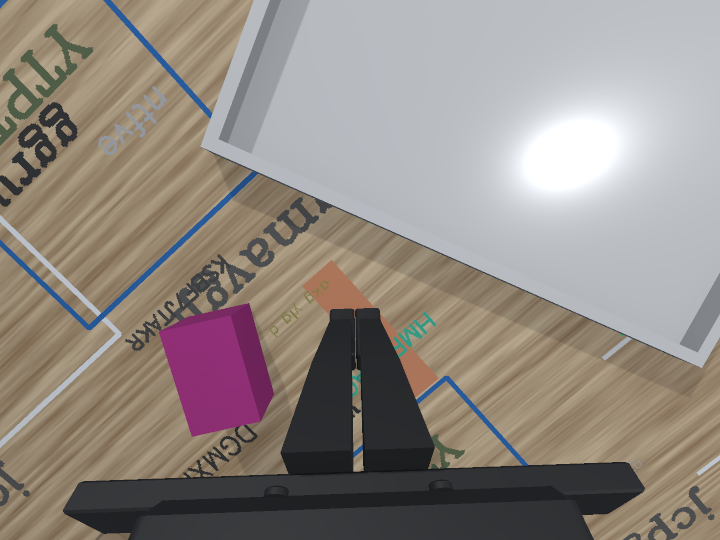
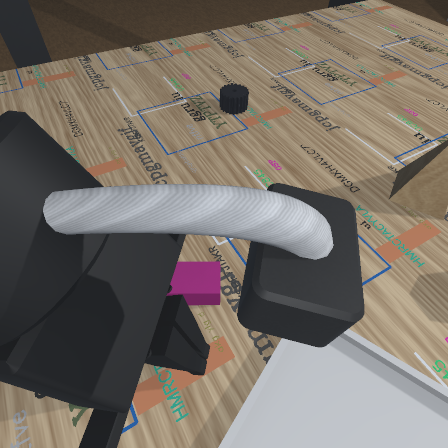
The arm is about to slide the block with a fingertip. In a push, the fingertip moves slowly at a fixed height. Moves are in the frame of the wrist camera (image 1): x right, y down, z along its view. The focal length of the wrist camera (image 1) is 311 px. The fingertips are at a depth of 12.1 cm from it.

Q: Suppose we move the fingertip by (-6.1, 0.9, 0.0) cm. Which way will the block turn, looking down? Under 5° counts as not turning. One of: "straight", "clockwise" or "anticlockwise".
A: anticlockwise

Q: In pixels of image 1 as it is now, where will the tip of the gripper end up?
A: (196, 339)

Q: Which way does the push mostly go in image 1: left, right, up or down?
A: left

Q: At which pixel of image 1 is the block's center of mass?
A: (222, 365)
